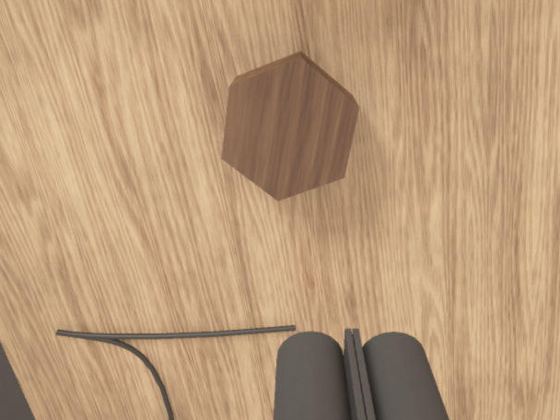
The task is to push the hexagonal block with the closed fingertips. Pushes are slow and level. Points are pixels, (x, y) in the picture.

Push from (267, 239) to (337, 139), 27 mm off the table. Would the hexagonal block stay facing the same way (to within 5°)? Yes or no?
No
